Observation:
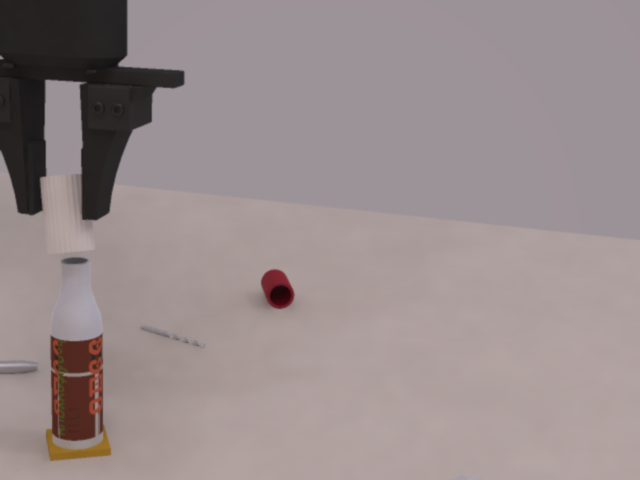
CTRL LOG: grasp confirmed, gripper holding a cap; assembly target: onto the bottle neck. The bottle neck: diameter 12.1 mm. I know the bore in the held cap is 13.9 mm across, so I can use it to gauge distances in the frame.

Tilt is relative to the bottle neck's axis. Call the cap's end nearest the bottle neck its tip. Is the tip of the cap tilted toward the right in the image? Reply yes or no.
yes

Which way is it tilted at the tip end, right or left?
right

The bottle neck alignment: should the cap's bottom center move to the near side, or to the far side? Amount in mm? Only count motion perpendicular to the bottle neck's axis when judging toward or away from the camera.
3 mm to the far side

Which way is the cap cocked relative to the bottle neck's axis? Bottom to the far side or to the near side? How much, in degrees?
13.9° to the near side

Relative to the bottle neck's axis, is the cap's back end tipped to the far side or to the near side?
far side
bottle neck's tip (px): (75, 260)
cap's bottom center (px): (71, 251)
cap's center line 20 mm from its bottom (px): (66, 203)
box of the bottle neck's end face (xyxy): [60, 256, 90, 264]
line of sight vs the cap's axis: 88.8°
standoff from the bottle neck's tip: 5 mm
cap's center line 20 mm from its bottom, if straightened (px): (70, 204)
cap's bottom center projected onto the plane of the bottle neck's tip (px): (71, 262)
